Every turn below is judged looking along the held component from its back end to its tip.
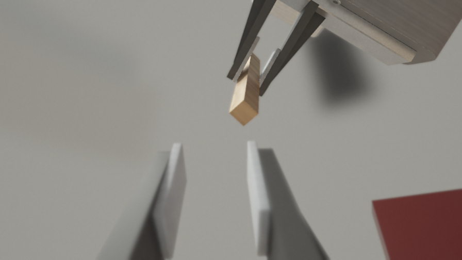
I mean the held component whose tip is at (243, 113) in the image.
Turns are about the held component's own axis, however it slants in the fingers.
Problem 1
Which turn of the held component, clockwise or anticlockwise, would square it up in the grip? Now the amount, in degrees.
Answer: 17° clockwise
